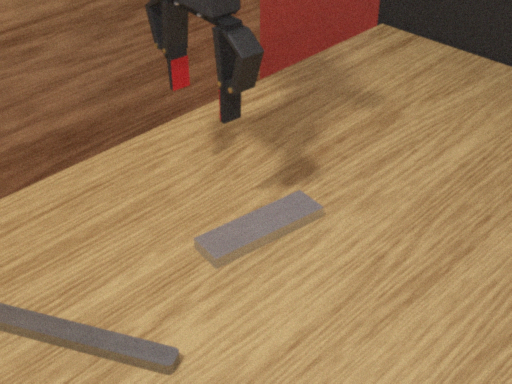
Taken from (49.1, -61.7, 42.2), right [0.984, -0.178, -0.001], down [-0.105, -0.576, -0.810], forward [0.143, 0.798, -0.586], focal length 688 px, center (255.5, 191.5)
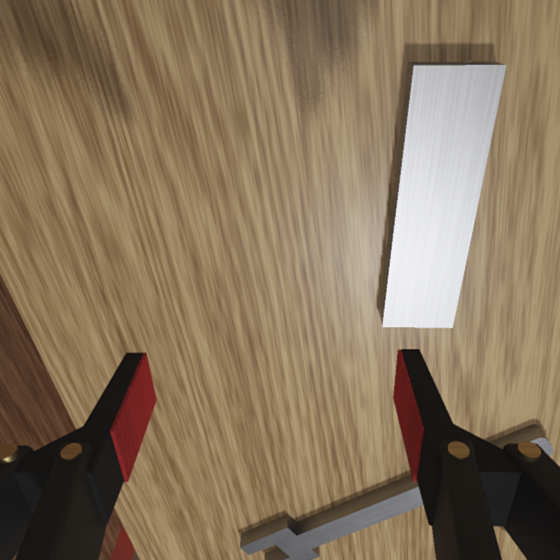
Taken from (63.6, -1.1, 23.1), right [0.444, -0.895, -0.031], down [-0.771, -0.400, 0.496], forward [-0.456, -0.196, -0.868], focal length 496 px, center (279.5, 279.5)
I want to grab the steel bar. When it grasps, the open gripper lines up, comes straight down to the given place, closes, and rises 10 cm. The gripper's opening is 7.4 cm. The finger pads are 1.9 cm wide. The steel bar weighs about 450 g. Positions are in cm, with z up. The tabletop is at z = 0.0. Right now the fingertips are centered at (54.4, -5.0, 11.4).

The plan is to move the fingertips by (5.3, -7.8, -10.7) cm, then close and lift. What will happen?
A finger hits the steel bar on the way in.

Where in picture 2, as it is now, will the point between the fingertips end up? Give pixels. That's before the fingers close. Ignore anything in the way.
(479, 207)

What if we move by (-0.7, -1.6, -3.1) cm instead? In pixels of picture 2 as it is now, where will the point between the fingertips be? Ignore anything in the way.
(305, 348)

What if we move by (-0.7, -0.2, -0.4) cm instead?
(267, 385)

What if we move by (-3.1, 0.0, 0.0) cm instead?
(231, 439)

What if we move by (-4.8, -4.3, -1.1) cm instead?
(319, 482)
